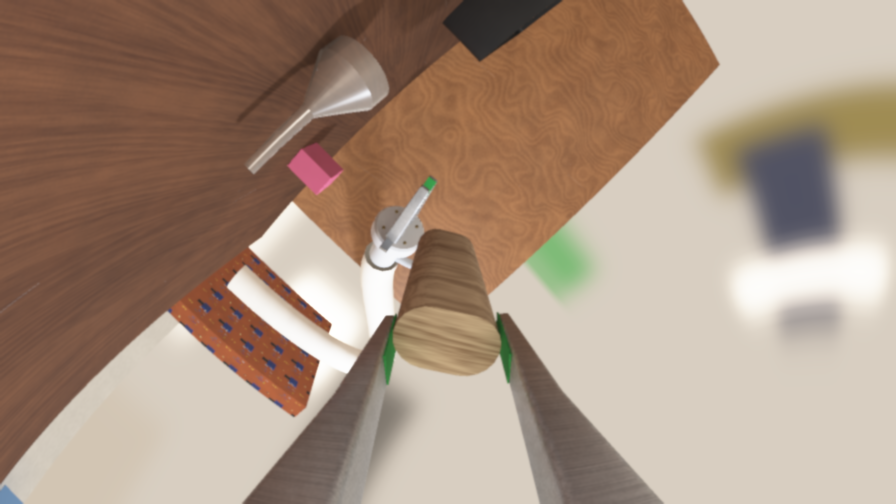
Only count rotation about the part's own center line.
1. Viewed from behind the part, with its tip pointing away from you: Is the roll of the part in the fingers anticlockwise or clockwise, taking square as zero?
clockwise
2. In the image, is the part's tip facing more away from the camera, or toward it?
away
